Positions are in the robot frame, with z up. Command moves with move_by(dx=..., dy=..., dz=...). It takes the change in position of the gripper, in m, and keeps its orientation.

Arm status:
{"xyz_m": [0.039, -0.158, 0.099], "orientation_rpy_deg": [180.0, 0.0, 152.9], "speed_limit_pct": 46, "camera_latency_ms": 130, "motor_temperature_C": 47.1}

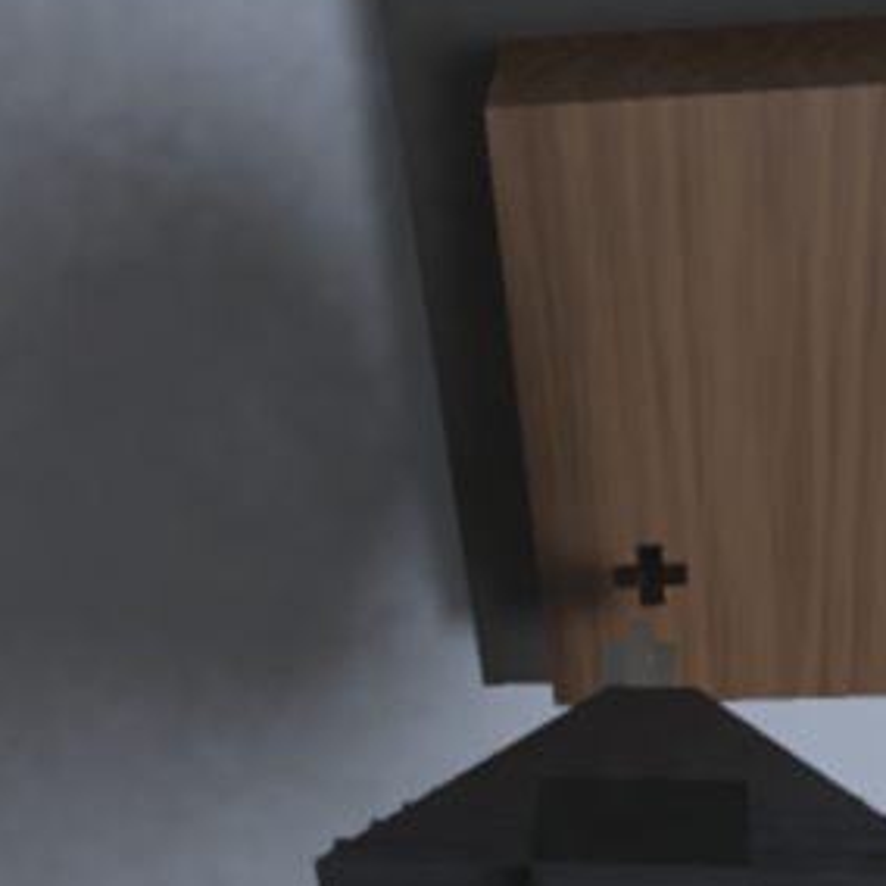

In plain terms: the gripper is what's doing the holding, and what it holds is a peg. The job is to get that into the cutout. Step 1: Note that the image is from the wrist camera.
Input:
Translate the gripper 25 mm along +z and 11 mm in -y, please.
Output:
move_by(dx=0.000, dy=-0.011, dz=0.025)
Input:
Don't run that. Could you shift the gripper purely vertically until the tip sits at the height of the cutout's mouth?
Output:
move_by(dx=0.000, dy=0.000, dz=-0.012)
